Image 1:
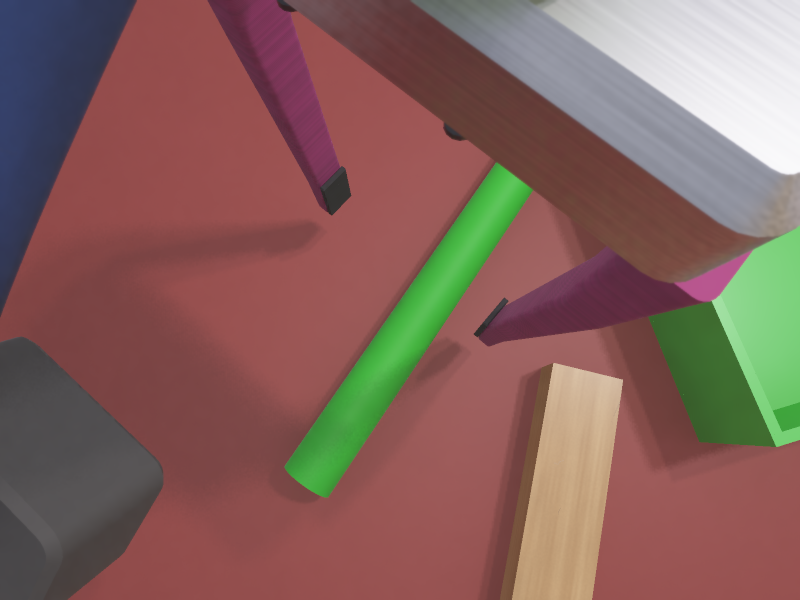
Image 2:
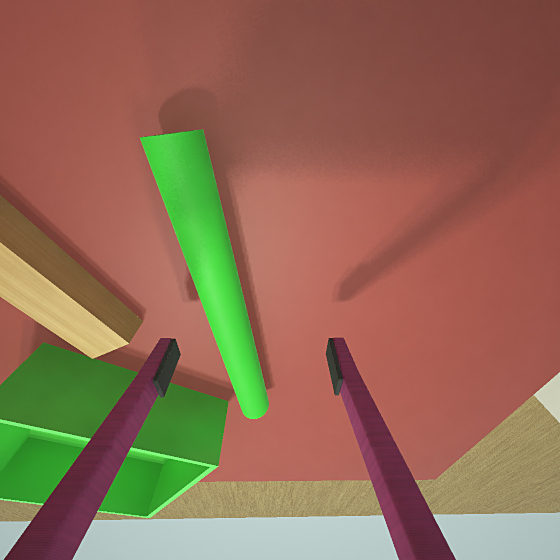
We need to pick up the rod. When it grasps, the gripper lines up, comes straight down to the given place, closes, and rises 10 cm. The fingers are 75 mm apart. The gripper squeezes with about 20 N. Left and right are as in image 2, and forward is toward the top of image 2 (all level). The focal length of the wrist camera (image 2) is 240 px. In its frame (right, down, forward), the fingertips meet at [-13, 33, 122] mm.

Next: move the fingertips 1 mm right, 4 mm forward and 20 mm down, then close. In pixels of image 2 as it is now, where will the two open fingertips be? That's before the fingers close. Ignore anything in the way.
[190, 312] and [323, 312]

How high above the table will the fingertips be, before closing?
6 mm

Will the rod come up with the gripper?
Yes

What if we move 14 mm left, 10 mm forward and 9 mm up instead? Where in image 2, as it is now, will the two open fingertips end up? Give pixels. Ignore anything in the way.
[134, 348] and [301, 347]

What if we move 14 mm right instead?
[206, 345] and [354, 345]
